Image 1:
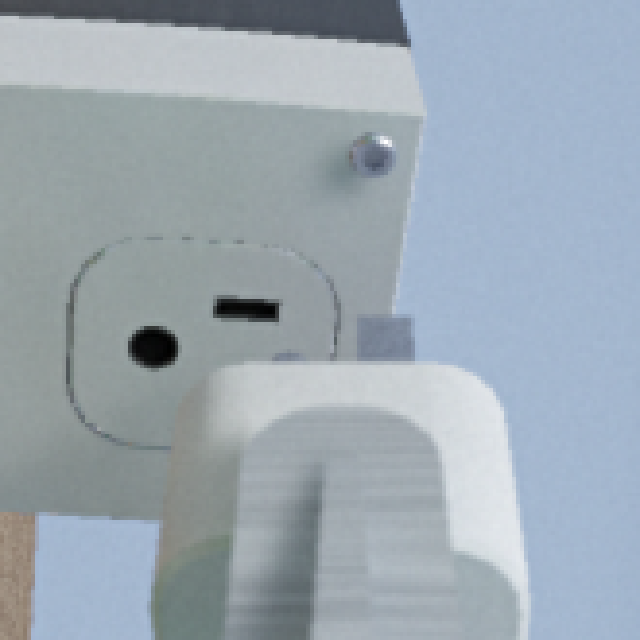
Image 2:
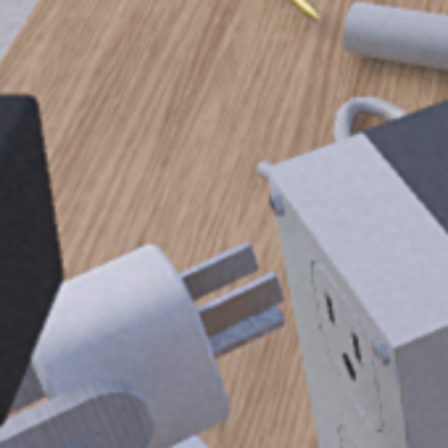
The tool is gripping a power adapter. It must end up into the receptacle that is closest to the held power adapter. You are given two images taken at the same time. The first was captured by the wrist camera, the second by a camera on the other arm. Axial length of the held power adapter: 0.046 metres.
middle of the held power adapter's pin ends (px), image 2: [273, 291]
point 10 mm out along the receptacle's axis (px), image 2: [300, 365]
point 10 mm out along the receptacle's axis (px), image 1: [199, 395]
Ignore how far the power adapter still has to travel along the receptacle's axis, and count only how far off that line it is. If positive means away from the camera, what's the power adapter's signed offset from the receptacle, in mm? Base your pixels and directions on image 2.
-7 mm
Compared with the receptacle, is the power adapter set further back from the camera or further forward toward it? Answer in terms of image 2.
Further forward
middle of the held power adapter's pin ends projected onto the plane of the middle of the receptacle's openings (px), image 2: [324, 270]
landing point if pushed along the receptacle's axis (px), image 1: [334, 319]
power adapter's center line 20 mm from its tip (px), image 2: [179, 336]
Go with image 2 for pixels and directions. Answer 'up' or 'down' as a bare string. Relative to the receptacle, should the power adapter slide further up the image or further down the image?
down
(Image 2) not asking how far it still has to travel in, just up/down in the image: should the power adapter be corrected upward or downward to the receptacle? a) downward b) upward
a
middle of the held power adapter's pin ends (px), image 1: [339, 366]
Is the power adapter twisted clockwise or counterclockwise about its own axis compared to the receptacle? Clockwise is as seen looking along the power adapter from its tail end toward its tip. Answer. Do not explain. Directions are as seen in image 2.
counterclockwise
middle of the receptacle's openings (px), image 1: [201, 351]
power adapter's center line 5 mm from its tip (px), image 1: [339, 390]
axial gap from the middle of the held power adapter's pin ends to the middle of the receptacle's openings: 11 mm
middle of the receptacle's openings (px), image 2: [346, 346]
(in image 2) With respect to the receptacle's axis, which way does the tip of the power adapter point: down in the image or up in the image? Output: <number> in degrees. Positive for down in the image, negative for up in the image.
-4
